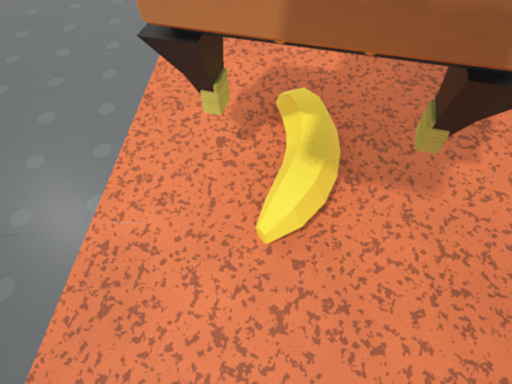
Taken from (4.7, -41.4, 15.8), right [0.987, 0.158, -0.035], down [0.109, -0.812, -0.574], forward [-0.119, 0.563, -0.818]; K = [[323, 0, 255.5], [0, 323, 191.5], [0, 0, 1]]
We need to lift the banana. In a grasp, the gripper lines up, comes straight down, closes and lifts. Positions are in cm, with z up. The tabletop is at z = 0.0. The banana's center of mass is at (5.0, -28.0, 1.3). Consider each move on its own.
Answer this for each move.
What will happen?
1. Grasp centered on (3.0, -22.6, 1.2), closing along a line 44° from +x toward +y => It slips out of the fingers as they lift.
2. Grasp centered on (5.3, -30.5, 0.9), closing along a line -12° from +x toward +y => It's held firmly, and lifts cleanly.
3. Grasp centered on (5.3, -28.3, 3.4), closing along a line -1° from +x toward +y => The fingers miss it, and close on air.
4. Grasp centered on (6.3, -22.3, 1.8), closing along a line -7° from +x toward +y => The fingers miss it, and close on air.
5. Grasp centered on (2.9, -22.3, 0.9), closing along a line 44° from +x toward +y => It slips out of the fingers as they lift.
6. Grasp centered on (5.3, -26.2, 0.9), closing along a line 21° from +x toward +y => It's held firmly, and lifts cleanly.
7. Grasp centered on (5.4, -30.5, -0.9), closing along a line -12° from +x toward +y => A finger hits the table on the way in.
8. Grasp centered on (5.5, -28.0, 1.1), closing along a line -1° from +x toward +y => It's held firmly, and lifts cleanly.
